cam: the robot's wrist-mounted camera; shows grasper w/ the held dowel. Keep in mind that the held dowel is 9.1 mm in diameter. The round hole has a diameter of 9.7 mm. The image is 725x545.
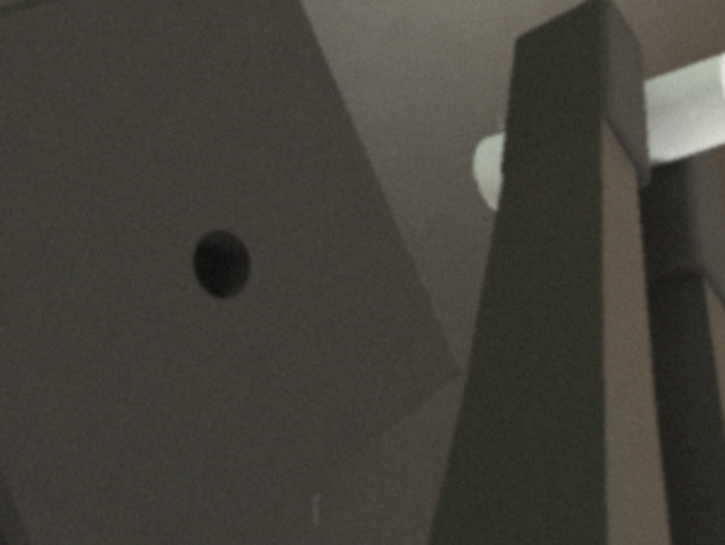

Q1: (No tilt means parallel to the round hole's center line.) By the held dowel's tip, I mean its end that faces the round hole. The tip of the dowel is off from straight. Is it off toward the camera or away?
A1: toward

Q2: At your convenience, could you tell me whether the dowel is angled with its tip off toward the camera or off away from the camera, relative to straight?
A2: Toward

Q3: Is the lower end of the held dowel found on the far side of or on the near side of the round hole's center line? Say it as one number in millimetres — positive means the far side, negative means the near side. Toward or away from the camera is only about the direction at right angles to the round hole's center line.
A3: -2.1

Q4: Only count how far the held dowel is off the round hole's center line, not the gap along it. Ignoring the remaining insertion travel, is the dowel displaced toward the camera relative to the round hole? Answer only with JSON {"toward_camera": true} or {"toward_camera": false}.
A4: {"toward_camera": true}
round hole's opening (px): (222, 264)
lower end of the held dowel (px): (493, 177)
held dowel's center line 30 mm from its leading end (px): (711, 102)
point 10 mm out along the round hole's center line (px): (265, 246)
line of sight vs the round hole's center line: 37°

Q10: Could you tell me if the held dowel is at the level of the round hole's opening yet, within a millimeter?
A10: no
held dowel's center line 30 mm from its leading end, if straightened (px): (685, 102)
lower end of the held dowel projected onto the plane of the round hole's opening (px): (216, 284)
